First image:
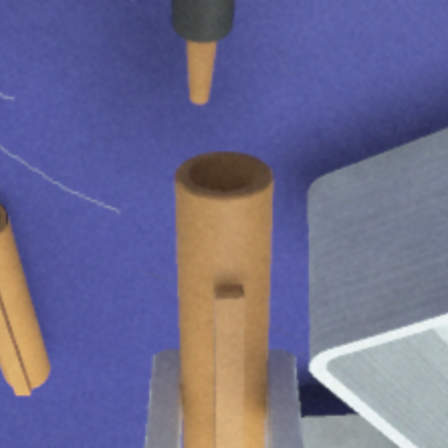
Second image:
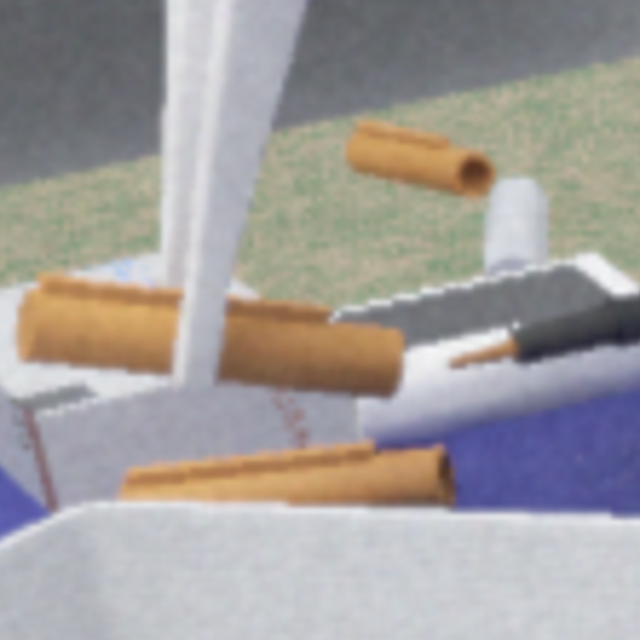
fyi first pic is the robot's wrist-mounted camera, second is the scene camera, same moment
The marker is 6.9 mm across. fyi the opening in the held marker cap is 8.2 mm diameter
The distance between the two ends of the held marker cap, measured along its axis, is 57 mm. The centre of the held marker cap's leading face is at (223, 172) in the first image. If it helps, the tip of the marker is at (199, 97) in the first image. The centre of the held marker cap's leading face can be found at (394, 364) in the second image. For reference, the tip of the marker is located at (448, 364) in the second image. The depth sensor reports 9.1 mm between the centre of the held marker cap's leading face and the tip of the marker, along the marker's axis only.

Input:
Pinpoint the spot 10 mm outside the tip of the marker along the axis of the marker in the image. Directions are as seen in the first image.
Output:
(196, 157)
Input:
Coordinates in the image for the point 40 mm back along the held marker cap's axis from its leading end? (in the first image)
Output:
(223, 430)
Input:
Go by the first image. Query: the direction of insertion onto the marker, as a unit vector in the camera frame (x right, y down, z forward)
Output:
[0.05, -0.69, -0.72]
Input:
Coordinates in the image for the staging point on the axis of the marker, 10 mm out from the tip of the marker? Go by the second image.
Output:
(386, 379)
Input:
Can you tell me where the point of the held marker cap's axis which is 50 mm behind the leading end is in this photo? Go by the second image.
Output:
(70, 329)
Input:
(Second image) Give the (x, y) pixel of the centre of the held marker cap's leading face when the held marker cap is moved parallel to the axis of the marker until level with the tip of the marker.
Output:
(450, 351)
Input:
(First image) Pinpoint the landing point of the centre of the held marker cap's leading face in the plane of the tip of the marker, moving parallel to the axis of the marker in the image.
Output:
(228, 118)
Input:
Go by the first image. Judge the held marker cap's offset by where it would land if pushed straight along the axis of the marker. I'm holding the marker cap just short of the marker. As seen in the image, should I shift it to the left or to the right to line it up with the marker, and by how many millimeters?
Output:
To the left, 3.2 mm
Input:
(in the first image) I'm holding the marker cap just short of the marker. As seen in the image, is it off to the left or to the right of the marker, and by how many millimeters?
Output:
To the right, 3.2 mm
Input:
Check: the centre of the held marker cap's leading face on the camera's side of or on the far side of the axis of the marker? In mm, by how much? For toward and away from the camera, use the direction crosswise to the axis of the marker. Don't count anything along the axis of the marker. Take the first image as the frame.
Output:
camera's side, 2.8 mm
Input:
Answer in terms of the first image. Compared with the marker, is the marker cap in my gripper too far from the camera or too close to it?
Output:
It's too close to the camera.
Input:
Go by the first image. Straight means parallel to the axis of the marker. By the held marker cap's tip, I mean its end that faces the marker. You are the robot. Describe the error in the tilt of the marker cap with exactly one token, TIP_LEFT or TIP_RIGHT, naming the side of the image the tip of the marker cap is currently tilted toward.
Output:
TIP_LEFT
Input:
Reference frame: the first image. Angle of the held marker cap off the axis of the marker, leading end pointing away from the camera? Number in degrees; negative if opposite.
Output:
21
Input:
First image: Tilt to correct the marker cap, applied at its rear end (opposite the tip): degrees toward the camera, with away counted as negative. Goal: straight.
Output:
-21°
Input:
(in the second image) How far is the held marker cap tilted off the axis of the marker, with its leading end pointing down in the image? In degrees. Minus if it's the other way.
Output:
19
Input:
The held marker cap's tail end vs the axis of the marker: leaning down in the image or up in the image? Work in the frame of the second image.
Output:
up
